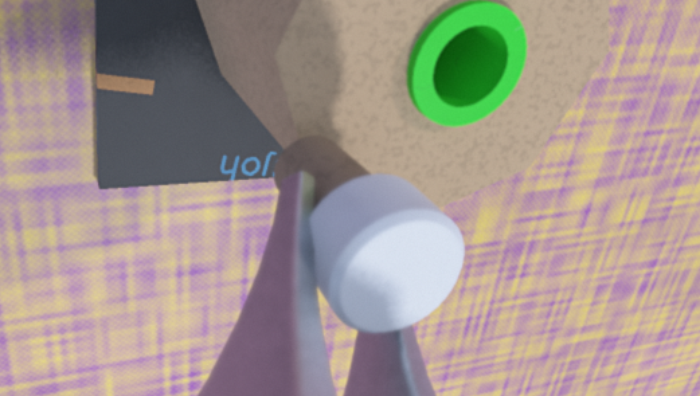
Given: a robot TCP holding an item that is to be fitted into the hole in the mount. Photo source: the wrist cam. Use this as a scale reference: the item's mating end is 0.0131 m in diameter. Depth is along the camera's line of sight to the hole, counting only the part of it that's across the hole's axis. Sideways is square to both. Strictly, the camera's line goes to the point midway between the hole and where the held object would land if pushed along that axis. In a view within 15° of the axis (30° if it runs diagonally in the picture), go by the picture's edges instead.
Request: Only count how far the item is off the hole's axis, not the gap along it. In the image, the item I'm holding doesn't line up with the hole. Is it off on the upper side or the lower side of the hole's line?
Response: lower
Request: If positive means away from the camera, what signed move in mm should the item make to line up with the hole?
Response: +12.3 mm
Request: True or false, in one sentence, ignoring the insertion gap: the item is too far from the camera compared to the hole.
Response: False, it is not too far from the camera.
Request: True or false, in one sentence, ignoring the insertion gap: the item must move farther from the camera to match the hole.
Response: True, it must move farther from the camera.
